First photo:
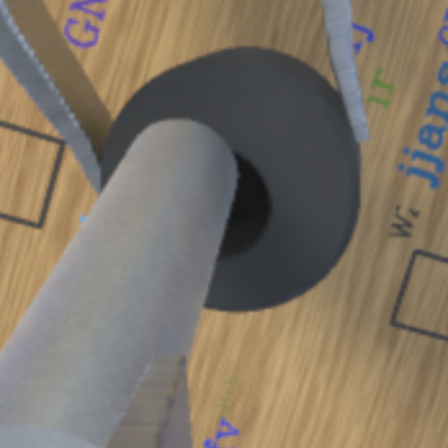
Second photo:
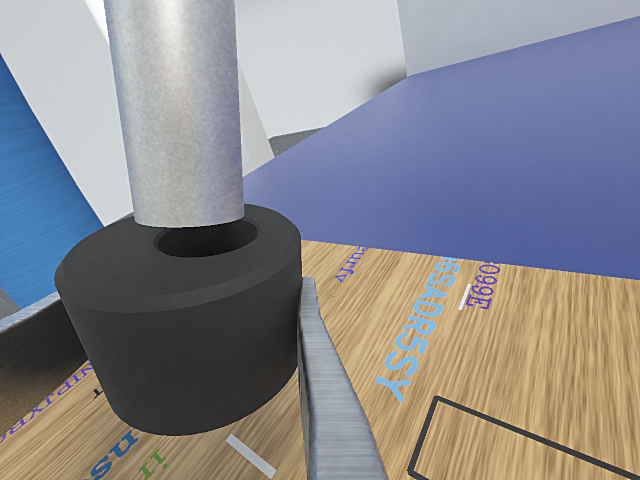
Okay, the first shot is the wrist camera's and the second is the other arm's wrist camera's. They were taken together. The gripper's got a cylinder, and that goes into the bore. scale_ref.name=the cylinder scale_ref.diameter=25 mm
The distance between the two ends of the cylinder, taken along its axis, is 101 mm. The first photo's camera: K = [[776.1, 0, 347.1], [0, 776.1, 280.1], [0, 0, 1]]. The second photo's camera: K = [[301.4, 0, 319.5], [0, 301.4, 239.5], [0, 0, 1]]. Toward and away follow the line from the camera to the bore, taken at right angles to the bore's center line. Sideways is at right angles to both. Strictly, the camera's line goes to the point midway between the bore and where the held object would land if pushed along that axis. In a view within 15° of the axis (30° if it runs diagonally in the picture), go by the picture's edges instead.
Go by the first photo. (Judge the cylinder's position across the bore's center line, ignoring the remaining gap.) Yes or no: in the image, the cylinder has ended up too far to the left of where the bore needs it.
Yes

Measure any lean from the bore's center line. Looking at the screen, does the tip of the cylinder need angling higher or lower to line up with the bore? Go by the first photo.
Lower

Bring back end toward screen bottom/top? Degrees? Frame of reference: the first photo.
Toward screen top, 10.3°

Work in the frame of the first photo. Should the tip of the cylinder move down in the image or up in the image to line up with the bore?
Down

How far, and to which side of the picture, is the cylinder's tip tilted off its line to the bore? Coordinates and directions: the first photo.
1.8° to the left

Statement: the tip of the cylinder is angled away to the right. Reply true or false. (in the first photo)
false

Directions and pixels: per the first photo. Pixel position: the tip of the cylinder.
(182, 171)

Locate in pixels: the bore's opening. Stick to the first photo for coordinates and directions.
(211, 205)

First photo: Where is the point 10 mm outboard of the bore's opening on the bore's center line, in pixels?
(204, 216)

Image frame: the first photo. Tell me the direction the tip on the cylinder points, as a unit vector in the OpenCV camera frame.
[-0.01, -0.51, 0.86]

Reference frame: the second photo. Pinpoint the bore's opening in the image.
(209, 233)

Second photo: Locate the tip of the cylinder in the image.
(193, 216)

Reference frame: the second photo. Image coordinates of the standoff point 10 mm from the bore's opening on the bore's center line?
(204, 200)

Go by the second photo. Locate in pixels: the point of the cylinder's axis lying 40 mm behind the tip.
(176, 31)

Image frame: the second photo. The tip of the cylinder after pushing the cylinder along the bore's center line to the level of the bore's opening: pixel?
(199, 250)

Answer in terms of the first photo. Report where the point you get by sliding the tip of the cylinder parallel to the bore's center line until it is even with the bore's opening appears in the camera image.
(191, 163)

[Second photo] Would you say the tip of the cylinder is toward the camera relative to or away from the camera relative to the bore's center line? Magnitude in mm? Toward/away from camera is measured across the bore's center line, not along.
Toward, 10.7 mm

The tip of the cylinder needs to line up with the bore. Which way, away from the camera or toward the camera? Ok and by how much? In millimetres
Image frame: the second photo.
Away, 10.7 mm
